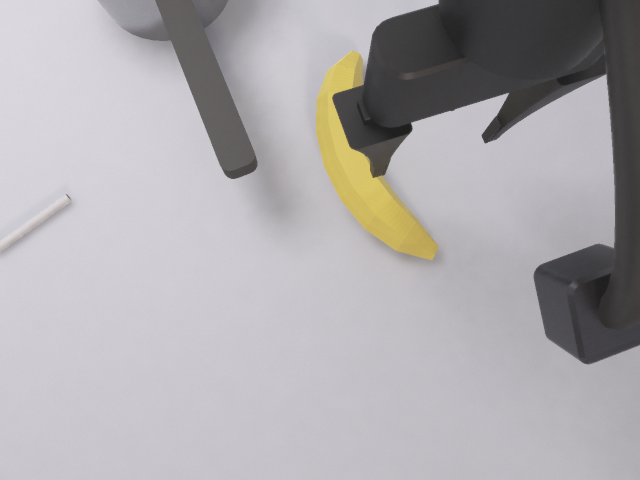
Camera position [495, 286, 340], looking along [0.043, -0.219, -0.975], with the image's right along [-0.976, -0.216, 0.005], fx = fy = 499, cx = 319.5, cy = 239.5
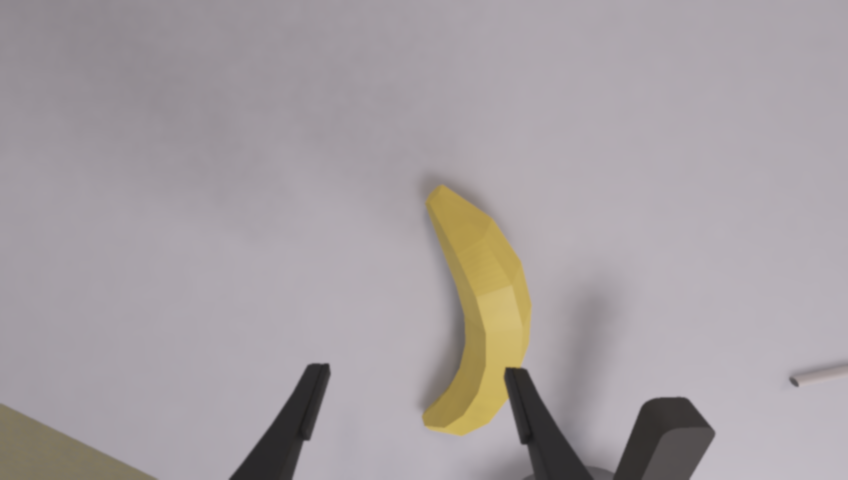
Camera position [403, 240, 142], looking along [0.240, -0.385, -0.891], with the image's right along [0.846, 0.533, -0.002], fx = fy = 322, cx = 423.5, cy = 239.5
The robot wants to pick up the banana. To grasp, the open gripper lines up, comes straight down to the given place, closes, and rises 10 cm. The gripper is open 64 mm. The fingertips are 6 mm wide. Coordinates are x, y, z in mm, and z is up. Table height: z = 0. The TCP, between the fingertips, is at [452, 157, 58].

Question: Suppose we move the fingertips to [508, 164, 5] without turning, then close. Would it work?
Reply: Yes
